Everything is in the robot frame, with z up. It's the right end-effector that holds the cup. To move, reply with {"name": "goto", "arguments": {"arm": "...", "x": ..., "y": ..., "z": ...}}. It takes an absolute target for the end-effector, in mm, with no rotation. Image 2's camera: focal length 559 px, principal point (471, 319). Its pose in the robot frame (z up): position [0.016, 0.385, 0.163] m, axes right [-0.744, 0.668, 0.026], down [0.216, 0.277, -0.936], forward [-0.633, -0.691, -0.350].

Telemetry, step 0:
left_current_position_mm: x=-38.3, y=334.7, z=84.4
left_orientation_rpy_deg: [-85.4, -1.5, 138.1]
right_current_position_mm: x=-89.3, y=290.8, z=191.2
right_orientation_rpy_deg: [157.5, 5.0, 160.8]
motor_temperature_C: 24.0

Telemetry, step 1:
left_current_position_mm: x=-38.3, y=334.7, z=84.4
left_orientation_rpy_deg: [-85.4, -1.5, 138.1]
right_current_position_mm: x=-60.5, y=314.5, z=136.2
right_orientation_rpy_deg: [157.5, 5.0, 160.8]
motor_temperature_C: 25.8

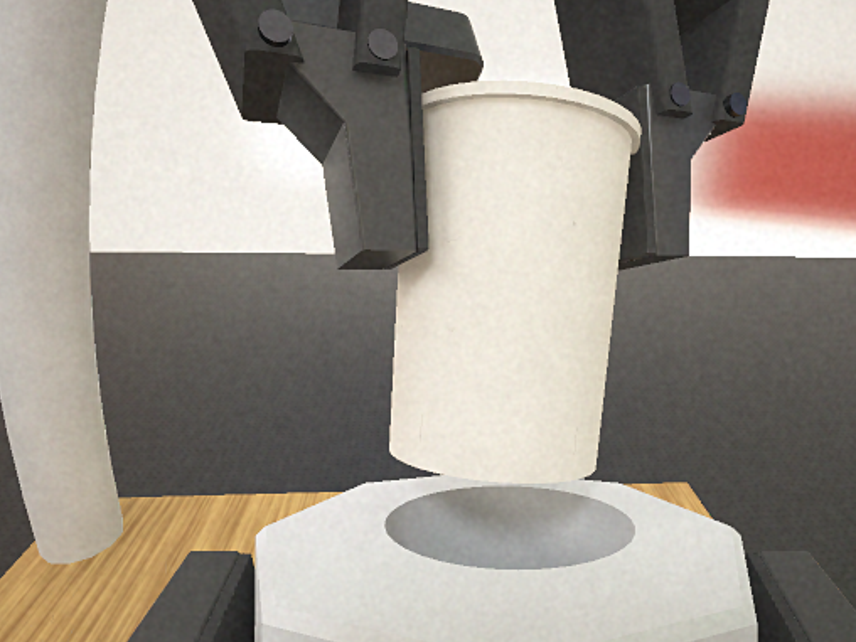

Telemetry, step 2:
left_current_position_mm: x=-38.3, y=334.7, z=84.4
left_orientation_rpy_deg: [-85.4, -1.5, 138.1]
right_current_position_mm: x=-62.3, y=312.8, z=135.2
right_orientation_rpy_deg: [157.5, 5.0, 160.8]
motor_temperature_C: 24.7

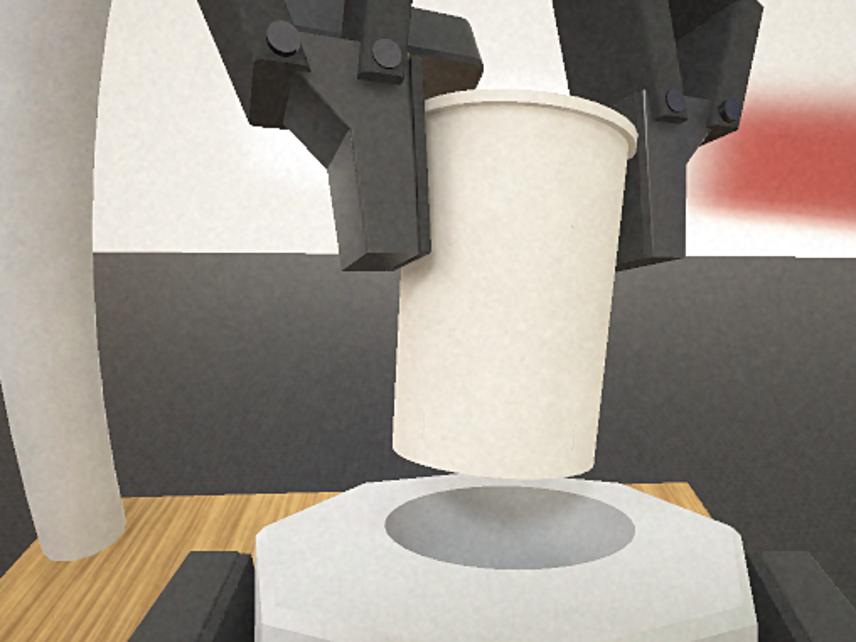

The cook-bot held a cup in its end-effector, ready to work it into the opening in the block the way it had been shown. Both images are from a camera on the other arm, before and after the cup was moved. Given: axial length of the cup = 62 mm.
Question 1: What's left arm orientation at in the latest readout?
[-85.4, -1.5, 138.1]
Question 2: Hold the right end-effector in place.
{"name": "goto", "arguments": {"arm": "right", "x": -62.3, "y": 312.8, "z": 135.2}}
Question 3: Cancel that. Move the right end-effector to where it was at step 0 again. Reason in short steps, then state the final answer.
Now at x=-62.3, y=312.8, z=135.2
Move by x=-27.0, y=-22.0, z=56.0
x: -62.3 - 27.0 = -89.3
y: 312.8 - 22.0 = 290.8
z: 135.2 + 56.0 = 191.2
Answer: {"name": "goto", "arguments": {"arm": "right", "x": -89.3, "y": 290.8, "z": 191.2}}
